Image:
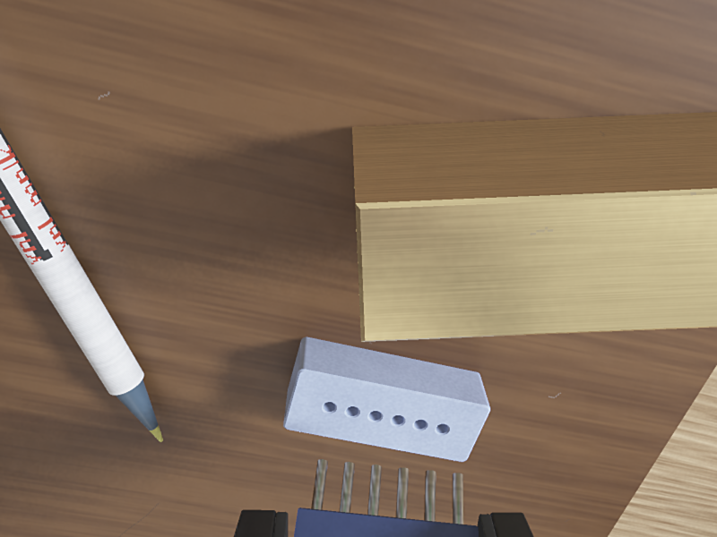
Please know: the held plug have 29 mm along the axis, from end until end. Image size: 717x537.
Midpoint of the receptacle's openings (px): (386, 418)
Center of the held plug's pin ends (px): (390, 468)
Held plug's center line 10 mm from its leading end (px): (386, 522)
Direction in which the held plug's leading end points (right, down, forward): [0.09, -0.77, 0.63]
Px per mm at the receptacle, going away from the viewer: 3.5
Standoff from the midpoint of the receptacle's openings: 17.8 mm
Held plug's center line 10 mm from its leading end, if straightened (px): (393, 511)
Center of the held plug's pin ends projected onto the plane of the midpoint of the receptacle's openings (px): (384, 405)
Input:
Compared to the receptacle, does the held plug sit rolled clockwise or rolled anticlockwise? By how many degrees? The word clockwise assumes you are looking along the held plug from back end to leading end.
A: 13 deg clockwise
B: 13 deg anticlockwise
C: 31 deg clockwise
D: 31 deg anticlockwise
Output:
B
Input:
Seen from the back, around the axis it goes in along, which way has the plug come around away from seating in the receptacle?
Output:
Counterclockwise
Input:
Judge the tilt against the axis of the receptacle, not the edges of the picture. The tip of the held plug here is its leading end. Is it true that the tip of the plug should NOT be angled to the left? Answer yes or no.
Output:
no
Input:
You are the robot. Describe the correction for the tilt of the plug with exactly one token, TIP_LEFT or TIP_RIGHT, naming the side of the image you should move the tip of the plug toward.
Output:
TIP_LEFT
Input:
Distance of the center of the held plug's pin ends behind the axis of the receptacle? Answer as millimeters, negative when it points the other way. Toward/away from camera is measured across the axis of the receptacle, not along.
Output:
-3.9
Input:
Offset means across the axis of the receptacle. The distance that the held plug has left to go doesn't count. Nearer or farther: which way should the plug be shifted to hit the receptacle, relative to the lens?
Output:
Farther
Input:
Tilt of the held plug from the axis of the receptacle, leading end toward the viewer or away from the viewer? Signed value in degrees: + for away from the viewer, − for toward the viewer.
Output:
-22
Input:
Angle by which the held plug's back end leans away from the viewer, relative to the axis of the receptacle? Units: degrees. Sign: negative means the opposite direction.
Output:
22
